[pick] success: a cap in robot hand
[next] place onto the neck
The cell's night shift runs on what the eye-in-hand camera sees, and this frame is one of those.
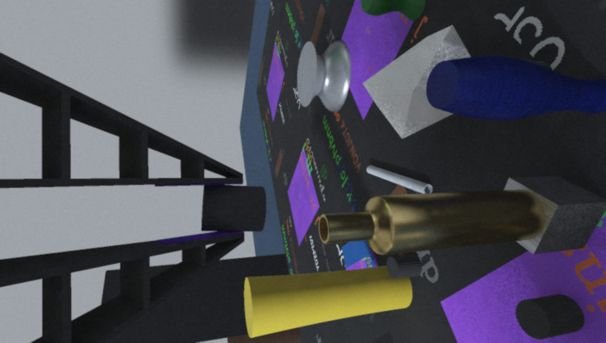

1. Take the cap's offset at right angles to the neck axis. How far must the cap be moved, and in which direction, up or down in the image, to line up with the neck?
10 mm down
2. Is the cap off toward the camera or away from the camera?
away from the camera
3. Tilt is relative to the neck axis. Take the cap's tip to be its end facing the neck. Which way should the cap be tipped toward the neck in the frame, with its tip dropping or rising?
rising
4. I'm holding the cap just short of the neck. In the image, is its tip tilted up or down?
Down
